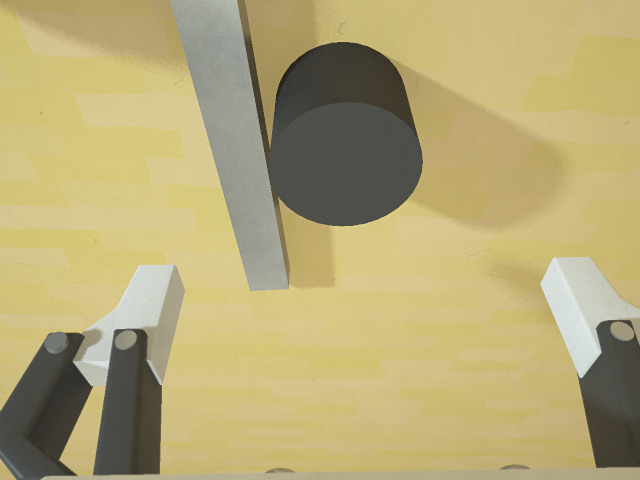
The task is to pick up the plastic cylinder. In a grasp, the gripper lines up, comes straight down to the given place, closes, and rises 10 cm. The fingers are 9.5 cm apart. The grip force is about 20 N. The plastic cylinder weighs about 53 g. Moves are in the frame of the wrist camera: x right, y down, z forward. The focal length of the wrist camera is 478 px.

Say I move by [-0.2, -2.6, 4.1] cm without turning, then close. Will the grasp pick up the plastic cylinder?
No

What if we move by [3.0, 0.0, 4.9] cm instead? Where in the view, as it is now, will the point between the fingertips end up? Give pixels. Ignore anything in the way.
[432, 265]

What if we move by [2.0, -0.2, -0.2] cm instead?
[440, 267]

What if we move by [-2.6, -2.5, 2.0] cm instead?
[271, 186]

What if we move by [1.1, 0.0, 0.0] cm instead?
[403, 275]

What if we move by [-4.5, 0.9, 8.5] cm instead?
[243, 280]

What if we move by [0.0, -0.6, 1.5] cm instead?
[358, 249]

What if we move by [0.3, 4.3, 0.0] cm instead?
[374, 439]

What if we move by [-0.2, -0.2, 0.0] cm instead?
[356, 268]
